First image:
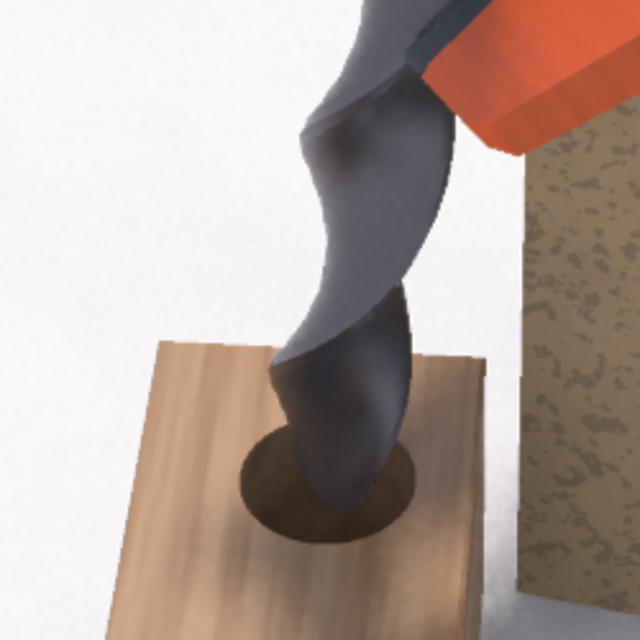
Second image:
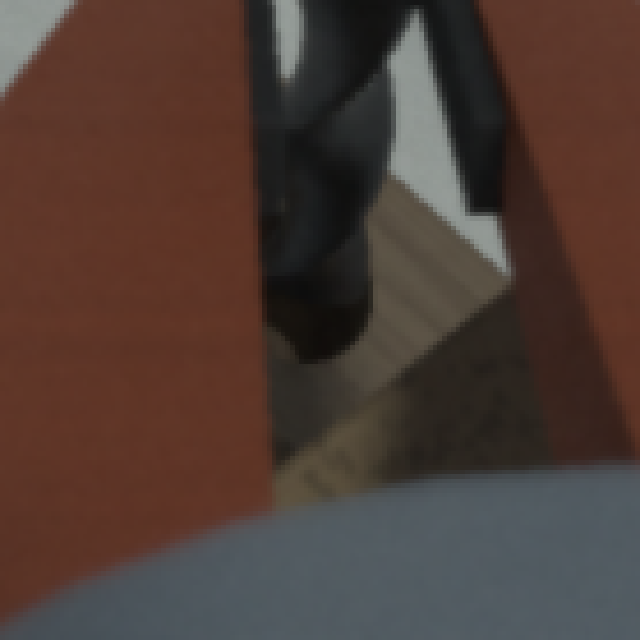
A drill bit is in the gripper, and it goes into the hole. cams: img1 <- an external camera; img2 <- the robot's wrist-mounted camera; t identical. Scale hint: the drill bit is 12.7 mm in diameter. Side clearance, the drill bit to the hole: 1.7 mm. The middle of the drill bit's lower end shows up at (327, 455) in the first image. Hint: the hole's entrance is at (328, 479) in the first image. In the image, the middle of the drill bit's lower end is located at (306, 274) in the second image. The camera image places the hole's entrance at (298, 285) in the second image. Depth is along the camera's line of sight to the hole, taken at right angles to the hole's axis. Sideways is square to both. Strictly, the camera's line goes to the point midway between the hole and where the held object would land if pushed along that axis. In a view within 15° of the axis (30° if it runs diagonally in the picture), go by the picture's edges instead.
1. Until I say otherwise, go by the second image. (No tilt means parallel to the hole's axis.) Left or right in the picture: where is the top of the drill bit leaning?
Left
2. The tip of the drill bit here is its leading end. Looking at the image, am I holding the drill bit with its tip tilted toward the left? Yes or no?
No
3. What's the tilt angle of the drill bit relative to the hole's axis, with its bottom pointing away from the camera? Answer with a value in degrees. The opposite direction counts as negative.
+6
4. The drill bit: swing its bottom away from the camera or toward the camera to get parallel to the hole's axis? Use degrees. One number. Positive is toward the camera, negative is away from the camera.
+6
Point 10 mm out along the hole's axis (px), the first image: (325, 402)
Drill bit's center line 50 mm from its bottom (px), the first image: (384, 93)
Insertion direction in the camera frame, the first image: [-0.06, 0.69, 0.72]
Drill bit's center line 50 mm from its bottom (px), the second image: (335, 40)
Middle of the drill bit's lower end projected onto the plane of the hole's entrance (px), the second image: (299, 285)
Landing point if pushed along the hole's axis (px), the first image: (327, 478)
